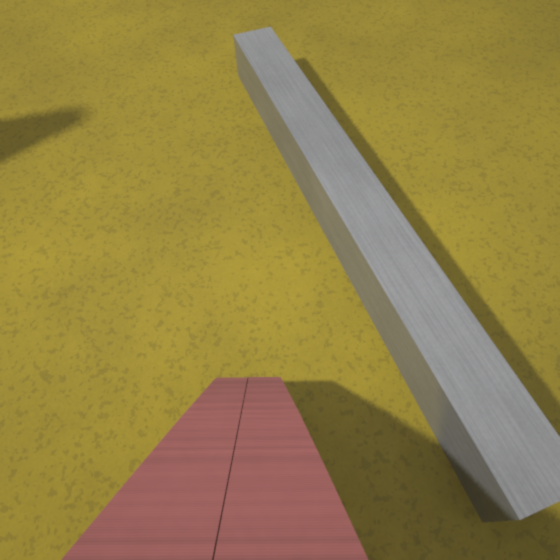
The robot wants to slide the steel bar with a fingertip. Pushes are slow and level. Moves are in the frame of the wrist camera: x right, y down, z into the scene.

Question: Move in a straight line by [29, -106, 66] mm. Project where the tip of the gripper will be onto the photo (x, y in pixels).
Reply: [333, 82]

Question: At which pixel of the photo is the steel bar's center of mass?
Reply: [343, 196]

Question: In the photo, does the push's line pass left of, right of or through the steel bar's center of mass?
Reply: Left of it

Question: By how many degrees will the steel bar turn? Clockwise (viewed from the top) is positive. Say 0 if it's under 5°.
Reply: 15

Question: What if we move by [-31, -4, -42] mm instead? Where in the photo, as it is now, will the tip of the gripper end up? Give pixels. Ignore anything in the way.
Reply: [3, 447]
